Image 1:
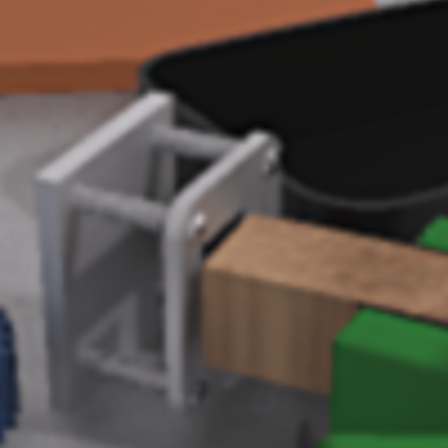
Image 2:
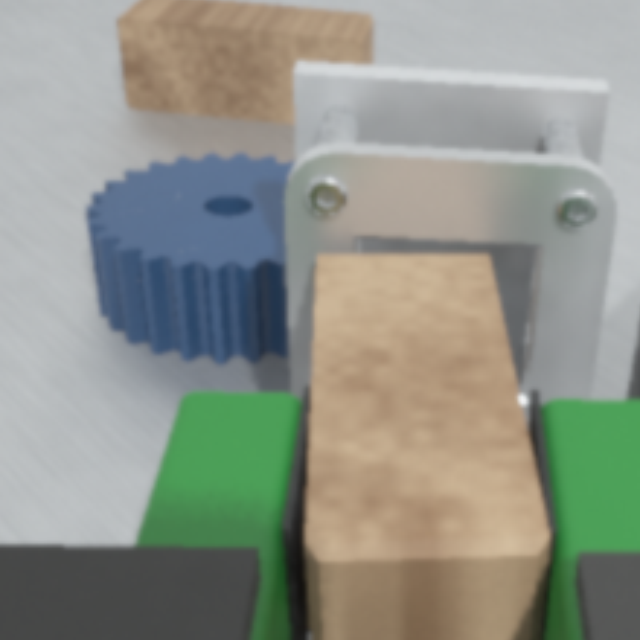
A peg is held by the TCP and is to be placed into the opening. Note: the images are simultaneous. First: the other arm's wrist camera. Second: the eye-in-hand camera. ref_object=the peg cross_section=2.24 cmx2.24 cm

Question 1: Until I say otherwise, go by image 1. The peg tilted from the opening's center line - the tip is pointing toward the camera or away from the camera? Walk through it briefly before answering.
If it were straight, the peg would be seen about 67° from end-on
It's seen about 70° from end-on
Its tail end leans 70 - 67 = 3° away from the camera, so its tip points toward the camera
=> toward

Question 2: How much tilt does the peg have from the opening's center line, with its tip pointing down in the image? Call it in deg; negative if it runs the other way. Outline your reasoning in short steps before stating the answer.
Tip at (223, 287)
20 mm back along its center line: (317, 308)
If it were straight, that would be at (315, 311)
The difference has a component of 3.2 px up in the image
At about 5.17 px/mm, that's 3.2 / 5.17 = 0.6 mm
Its tail end leans asin(0.6 / 20) = 2° that way, so its tip points down in the image
=> 2

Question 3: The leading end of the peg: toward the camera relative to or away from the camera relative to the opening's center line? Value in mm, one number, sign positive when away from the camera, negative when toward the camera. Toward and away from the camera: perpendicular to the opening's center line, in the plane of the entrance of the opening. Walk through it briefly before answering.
Image 1: tip at (223, 287), opening at (232, 273)
Image 2: tip at (403, 324), opening at (444, 323)
Let g be the gap along the axis, d the offset away from image 1's camera, and s the offset downward in image 1
s ≈ 3.1 mm
In image 1 it looks -1.1 mm out along the axis: 0.92 g + 0.39 d = -1.1
In image 2 it looks -5.7 mm across the axis (right is positive): 0.81 d - 0.59 s = -5.7
Solving: g = 0.8 mm, d = -4.8 mm
=> -4.8

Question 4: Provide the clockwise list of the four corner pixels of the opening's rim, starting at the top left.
(204, 247), (259, 197), (257, 298), (205, 351)

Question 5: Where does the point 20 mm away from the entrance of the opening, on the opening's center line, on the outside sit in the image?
(323, 297)

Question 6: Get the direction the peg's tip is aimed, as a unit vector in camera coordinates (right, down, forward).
[-0.91, -0.25, 0.33]

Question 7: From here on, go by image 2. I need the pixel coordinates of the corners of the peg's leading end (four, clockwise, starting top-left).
(326, 258), (478, 258), (472, 385), (331, 386)

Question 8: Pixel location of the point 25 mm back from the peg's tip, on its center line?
(411, 429)

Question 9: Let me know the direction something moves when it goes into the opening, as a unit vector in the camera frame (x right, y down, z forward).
[-0.04, -0.60, 0.80]

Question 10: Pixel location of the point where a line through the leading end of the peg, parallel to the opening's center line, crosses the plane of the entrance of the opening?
(403, 321)

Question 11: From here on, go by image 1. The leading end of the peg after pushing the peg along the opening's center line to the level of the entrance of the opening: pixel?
(219, 286)

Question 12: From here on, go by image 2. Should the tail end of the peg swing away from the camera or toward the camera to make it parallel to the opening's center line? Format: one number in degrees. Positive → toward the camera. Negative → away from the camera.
0

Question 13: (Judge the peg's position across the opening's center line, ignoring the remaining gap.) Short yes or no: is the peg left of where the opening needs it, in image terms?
Yes

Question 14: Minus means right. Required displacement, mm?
-5.7 mm
